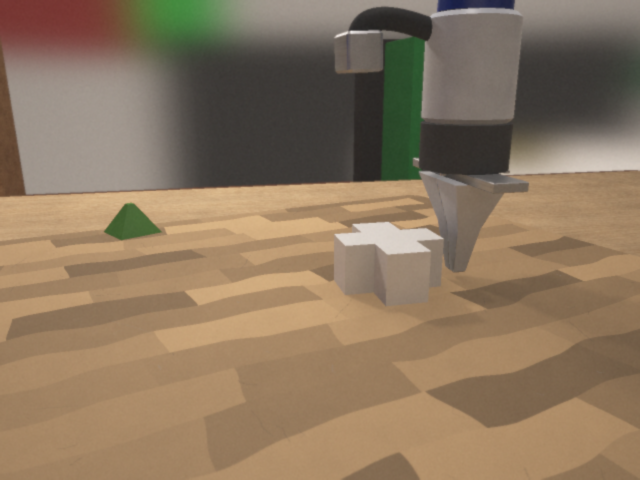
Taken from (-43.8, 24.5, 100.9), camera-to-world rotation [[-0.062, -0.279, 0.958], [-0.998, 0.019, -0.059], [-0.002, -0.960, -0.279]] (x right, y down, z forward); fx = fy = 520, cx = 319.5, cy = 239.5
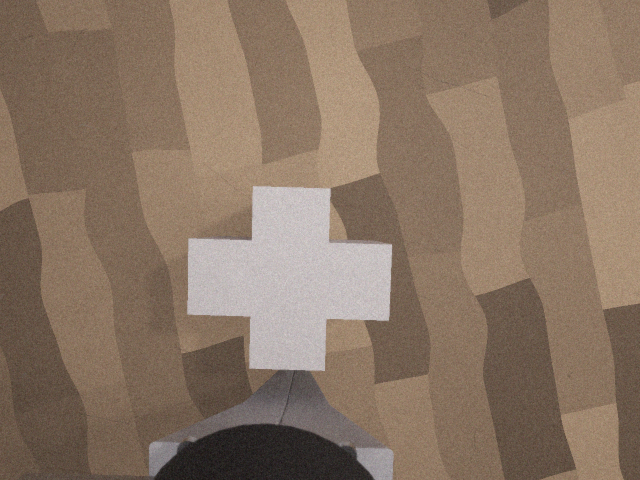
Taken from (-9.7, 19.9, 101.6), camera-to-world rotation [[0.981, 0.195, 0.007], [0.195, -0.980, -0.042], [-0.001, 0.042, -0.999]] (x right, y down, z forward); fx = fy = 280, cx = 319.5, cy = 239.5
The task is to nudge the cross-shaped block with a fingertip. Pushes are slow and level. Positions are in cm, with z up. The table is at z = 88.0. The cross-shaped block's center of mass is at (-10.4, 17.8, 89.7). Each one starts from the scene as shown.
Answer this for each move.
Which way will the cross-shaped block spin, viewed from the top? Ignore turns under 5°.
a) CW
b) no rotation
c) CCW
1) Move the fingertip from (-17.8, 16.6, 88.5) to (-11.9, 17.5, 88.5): b
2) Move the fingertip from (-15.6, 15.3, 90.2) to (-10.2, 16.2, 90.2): c
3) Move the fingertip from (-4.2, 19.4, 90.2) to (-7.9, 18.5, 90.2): b
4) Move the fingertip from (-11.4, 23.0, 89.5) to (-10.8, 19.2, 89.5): b
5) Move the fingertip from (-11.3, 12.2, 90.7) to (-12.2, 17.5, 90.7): a
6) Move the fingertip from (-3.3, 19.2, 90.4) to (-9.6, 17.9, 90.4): b
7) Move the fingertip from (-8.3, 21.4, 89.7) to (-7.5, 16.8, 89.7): a
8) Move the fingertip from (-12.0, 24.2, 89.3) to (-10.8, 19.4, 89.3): b
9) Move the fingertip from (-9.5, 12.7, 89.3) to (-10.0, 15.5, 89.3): b
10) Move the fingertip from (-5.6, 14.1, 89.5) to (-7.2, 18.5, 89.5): c
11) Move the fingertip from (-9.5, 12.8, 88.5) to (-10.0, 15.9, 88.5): b
